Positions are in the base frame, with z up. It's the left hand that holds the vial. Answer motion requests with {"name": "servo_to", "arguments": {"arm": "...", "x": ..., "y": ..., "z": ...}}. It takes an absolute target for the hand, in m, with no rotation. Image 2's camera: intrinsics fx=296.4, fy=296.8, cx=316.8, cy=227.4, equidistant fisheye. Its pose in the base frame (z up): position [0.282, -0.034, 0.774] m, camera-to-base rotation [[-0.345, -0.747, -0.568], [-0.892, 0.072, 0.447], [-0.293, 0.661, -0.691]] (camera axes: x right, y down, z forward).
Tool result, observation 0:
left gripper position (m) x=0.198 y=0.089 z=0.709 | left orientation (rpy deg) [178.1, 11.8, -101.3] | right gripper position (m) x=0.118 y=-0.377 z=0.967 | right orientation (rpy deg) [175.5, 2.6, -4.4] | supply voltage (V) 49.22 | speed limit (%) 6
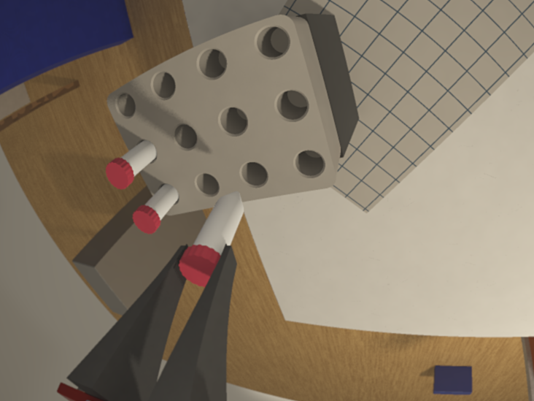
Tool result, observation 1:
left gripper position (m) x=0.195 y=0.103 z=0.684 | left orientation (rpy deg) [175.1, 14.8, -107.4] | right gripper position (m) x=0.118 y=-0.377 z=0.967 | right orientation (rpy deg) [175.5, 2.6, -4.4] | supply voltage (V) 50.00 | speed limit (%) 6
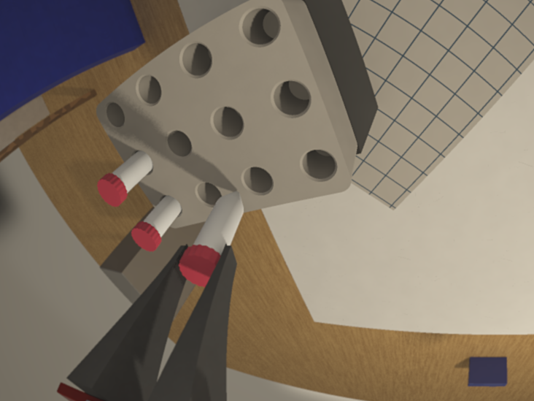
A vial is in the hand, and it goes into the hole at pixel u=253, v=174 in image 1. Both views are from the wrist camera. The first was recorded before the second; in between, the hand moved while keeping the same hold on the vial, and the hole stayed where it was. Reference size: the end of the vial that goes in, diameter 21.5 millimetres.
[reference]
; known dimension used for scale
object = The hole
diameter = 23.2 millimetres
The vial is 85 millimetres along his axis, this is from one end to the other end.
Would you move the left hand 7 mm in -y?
{"name": "servo_to", "arguments": {"arm": "left", "x": 0.195, "y": 0.096, "z": 0.684}}

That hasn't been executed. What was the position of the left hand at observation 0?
x=0.198 y=0.089 z=0.709

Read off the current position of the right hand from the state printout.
x=0.118 y=-0.377 z=0.967
